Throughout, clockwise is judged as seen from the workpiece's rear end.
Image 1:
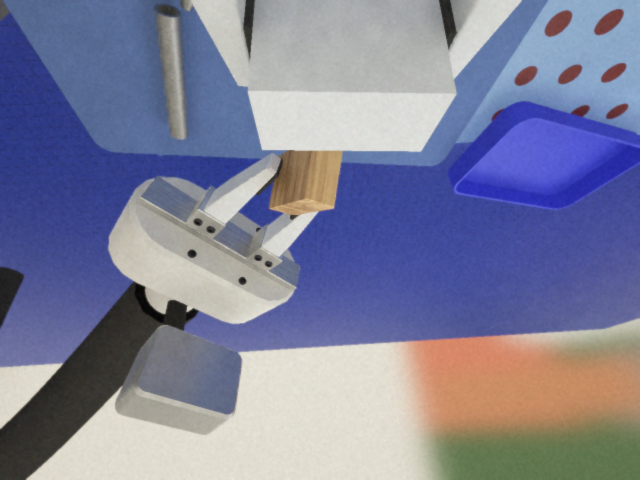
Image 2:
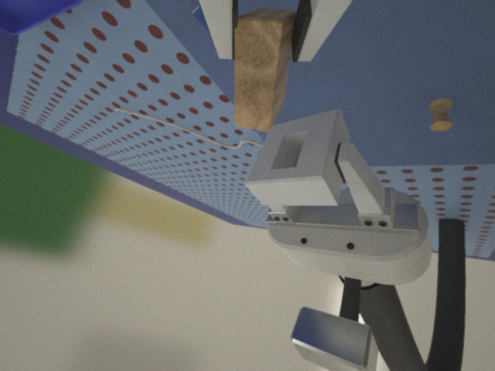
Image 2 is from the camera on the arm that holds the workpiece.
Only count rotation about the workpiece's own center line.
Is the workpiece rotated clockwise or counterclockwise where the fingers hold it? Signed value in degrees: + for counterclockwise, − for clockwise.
-20.0
